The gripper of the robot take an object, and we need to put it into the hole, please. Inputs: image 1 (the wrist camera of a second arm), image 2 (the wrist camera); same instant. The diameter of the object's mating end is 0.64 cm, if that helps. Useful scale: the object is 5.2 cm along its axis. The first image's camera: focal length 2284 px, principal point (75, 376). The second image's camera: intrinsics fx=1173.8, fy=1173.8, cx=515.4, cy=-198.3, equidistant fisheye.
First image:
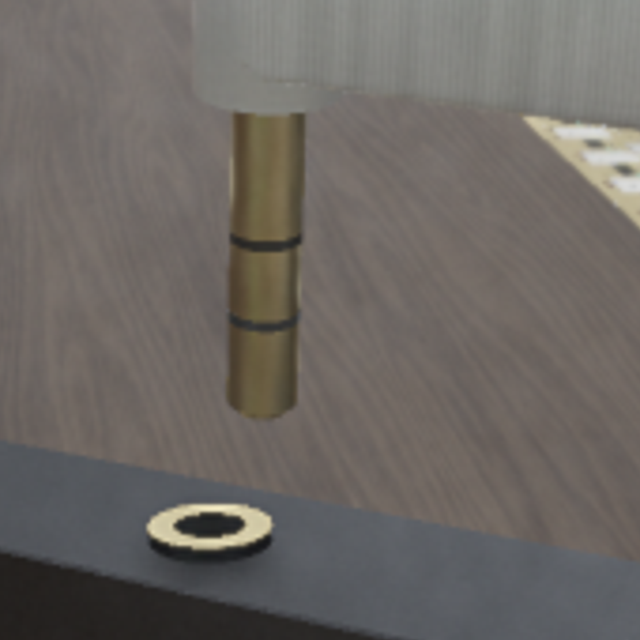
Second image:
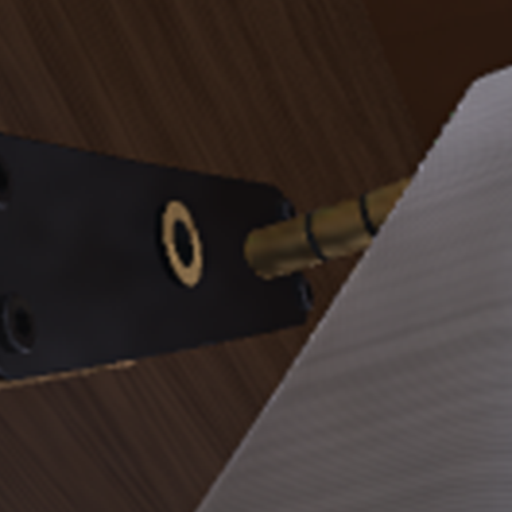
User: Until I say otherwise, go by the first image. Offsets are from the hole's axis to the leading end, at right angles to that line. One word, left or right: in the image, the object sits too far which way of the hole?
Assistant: right

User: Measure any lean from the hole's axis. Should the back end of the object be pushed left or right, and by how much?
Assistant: Left, 2°

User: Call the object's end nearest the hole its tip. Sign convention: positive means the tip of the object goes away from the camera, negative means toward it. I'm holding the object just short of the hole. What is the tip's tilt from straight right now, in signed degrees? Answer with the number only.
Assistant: 9

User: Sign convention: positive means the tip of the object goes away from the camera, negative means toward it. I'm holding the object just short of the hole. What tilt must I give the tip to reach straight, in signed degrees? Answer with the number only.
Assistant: -9

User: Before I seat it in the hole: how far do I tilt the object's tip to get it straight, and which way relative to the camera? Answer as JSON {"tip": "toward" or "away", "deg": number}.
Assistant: {"tip": "toward", "deg": 9}

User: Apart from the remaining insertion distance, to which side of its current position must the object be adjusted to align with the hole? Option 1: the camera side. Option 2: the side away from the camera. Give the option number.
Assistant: 1
